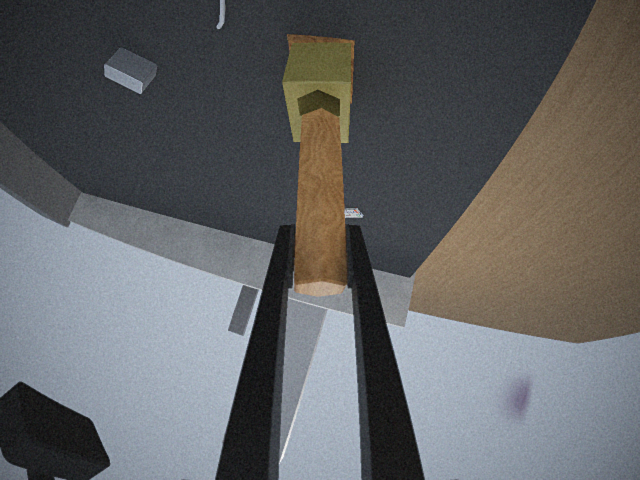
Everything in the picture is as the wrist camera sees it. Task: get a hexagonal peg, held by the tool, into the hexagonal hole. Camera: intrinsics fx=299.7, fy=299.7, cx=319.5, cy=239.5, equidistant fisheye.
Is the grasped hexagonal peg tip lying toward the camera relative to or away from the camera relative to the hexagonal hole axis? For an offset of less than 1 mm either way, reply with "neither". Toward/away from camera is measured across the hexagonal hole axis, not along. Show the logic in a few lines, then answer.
Leading end at (319, 122), hexagonal hole at (319, 107)
Gap along the axis ≈ 11.2 mm
Pushed straight in, it lands at (320, 111)
Its miss has a component of 4.2 px away from the camera
Scale that way ≈ 1.0 px/mm
Offset = 4.2 / 1.0 = 4.2 mm
=> Away
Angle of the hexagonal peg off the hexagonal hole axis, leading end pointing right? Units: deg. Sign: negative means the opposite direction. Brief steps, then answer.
Leading end at (319, 122)
50 mm back along its center line: (319, 180)
If it were straight, that would be at (313, 184)
The difference has a component of 5.3 px right
At about 1.71 px/mm, that's 5.3 / 1.71 = 3.1 mm
Its tail end leans asin(3.1 / 50) = 4° that way, so its leading end points left
=> -4
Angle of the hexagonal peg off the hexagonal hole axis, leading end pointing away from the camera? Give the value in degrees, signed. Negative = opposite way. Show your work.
If it were straight, the hexagonal peg would be seen about 47° from end-on
It's seen about 41° from end-on
Its tail end leans 47 - 41 = 6° toward the camera, so its leading end points away from the camera
=> 6
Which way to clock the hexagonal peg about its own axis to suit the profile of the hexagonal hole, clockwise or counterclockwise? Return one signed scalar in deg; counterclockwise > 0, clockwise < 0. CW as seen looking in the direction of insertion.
7
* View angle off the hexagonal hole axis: 44 degrees
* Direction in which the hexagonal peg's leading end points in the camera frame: [0.00, -0.90, 0.44]
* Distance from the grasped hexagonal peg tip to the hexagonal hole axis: 4.5 mm
